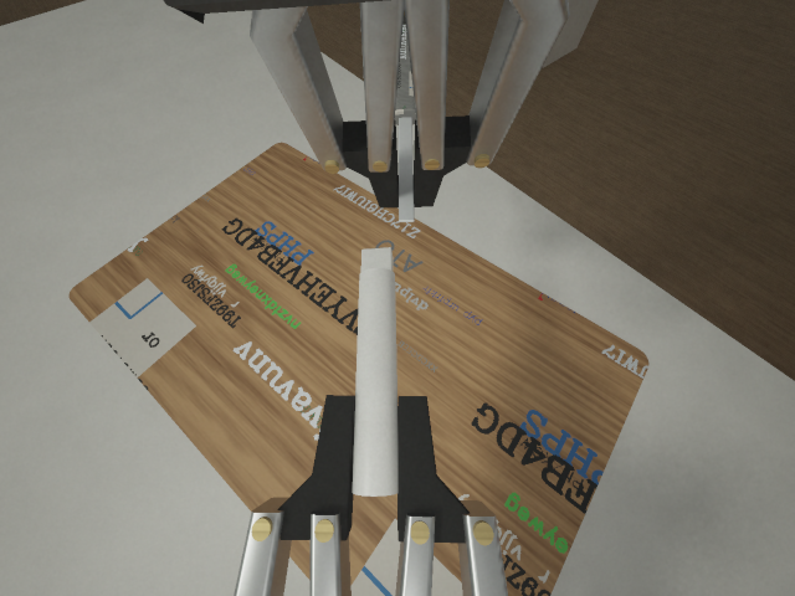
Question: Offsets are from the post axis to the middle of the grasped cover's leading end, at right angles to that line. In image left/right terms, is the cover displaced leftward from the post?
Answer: Yes
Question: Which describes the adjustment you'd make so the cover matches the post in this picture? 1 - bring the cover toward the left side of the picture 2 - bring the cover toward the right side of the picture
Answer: 2
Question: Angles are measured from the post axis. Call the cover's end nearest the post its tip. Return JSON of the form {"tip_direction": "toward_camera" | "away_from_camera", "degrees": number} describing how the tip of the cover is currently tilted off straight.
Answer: {"tip_direction": "away_from_camera", "degrees": 2}
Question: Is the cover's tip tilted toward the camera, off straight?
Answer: No.
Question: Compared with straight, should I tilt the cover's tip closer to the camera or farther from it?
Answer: Closer to the camera.
